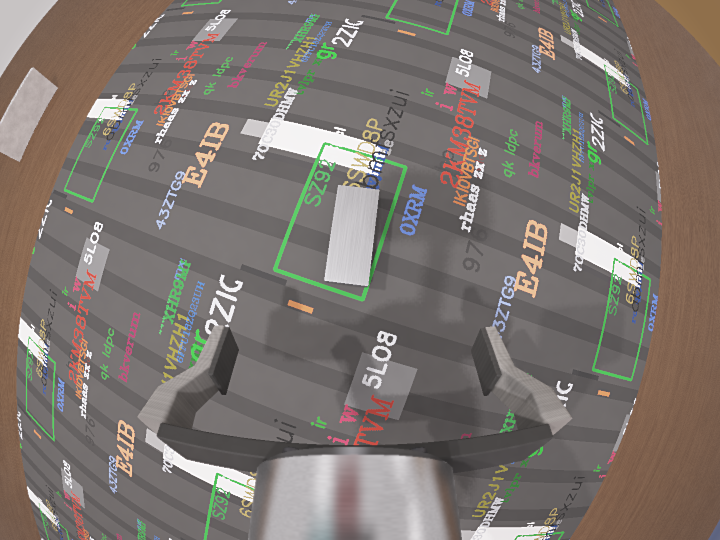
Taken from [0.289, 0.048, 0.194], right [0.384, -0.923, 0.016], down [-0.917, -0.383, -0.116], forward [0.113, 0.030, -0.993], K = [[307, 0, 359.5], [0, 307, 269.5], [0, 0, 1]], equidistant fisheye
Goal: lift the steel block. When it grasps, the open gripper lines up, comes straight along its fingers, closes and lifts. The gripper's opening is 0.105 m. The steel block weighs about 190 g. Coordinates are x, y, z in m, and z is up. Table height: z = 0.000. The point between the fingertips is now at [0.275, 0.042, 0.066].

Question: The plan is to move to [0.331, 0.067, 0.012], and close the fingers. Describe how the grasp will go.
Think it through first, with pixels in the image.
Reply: Open fingertips: [269, 229] and [437, 230]
Their height above the table: 0.012 m
Way in: clear.
The fingers overlap it by 0.012 m from their tips.
Width at the pads: 0.027 m
Once gripped, the pads press on it about 5° from head-on.
Weight: about 190 g
Center of mass: [352, 236]
The pads can hold that.
Answer: It's held firmly, and lifts cleanly.
